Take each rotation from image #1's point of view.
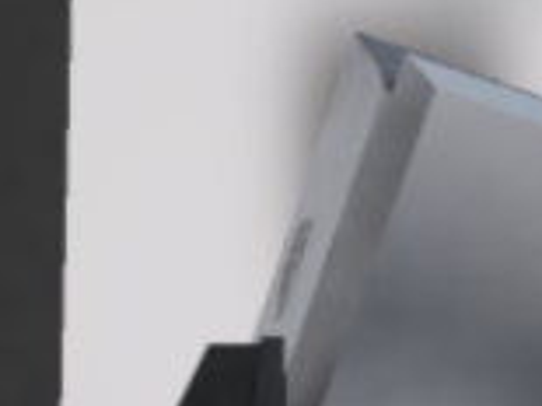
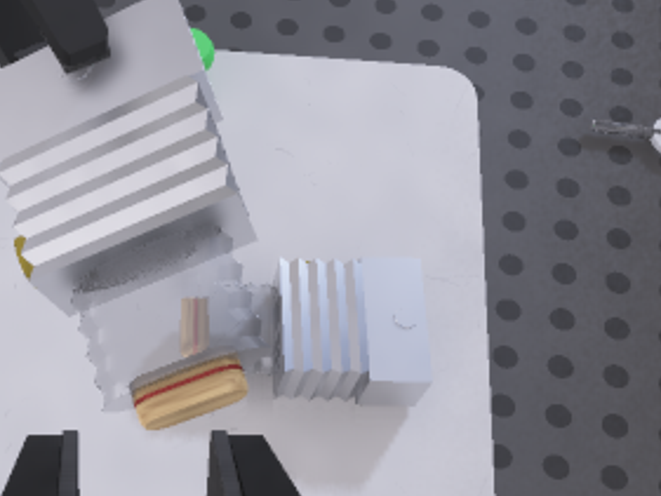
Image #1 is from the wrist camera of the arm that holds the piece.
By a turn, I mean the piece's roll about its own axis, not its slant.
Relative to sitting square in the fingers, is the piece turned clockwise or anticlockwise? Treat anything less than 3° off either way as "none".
clockwise
